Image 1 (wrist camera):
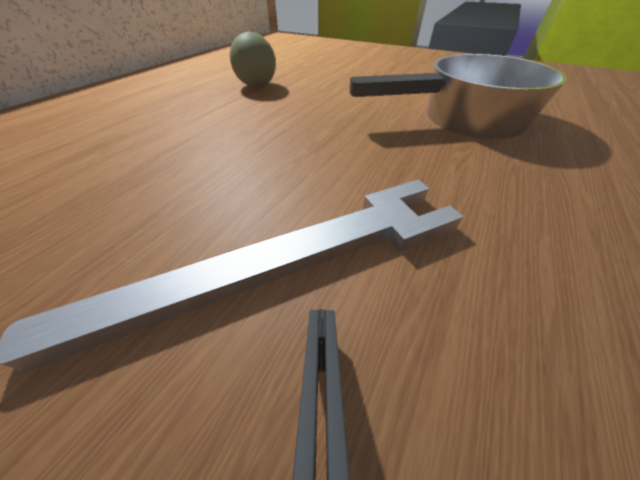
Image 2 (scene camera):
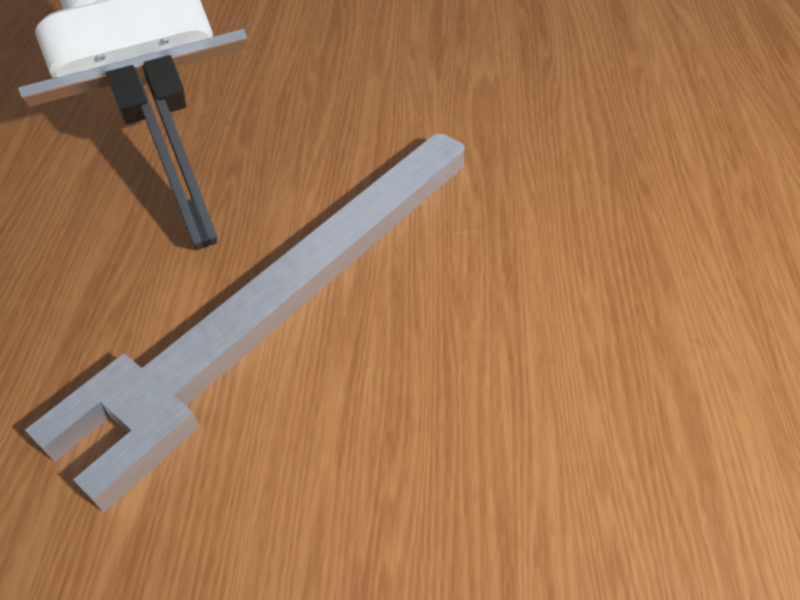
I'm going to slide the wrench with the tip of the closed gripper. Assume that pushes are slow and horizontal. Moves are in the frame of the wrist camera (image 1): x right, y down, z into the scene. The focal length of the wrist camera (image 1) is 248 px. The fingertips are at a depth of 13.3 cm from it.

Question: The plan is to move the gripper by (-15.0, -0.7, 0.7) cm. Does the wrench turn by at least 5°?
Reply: Yes.

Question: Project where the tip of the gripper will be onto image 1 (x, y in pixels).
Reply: (55, 307)

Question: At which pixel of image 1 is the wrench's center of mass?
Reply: (290, 253)
